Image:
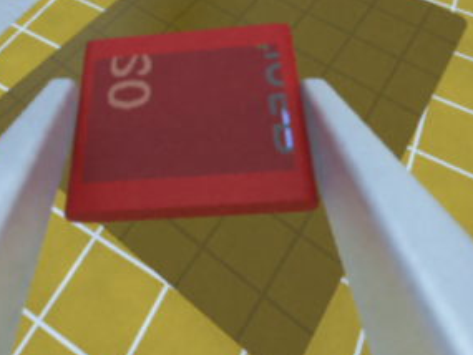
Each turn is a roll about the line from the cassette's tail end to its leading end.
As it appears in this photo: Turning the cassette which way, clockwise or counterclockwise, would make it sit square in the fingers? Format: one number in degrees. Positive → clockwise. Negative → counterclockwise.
+9
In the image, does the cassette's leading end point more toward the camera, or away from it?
Away
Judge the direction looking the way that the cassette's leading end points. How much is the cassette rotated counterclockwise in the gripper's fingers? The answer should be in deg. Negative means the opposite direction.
+9
